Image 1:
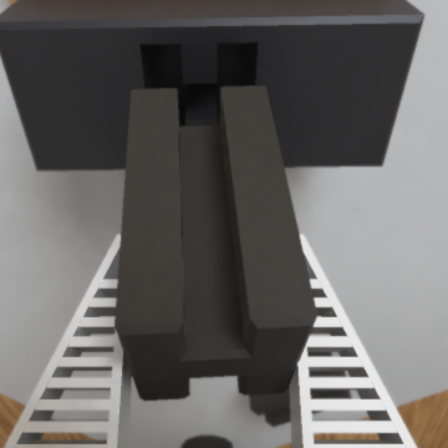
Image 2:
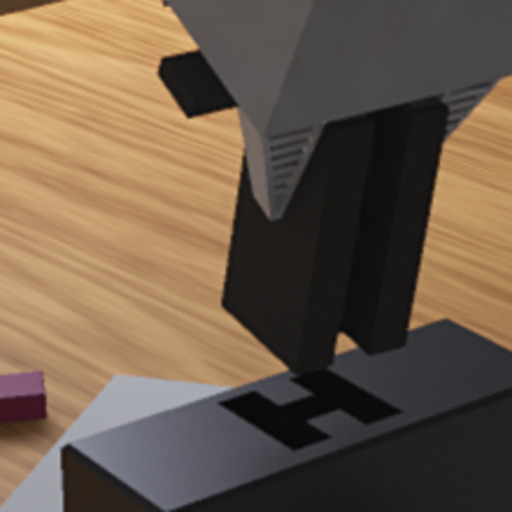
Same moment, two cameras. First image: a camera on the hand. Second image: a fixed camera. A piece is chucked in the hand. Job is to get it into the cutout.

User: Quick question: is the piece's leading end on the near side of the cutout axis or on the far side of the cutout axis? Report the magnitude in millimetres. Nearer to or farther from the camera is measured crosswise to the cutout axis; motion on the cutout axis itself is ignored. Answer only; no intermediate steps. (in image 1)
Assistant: 1.6 mm to the far side
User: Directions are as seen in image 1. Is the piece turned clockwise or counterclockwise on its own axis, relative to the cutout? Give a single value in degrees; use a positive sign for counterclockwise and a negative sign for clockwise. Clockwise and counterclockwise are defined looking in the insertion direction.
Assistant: -1
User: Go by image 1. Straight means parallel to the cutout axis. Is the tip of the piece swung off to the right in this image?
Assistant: No.
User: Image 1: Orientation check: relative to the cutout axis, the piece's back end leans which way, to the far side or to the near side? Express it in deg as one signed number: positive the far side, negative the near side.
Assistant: 11
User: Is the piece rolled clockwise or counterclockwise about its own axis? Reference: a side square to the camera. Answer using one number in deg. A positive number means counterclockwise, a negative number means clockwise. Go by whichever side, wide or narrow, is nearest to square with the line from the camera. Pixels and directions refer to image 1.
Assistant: -3
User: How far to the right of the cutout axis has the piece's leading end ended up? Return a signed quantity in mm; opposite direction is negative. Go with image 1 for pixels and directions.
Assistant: 0.1
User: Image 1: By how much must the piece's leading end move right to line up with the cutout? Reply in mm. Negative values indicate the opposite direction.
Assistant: -0.1
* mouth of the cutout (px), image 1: [200, 102]
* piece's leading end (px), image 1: [199, 139]
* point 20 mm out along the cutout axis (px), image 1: [199, 132]
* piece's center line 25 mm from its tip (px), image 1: [204, 206]
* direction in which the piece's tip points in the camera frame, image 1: [-0.06, -0.82, 0.58]
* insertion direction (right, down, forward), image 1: [0.00, -0.69, 0.73]
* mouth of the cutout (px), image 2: [309, 407]
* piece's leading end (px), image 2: [312, 330]
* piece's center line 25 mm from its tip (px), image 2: [327, 240]
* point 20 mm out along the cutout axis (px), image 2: [308, 332]
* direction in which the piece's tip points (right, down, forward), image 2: [-0.15, 0.91, 0.40]
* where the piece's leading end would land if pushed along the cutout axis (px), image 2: [313, 409]
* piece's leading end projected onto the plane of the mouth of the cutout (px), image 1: [200, 107]
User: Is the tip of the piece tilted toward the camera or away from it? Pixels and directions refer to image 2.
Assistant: away
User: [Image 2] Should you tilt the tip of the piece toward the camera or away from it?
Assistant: toward
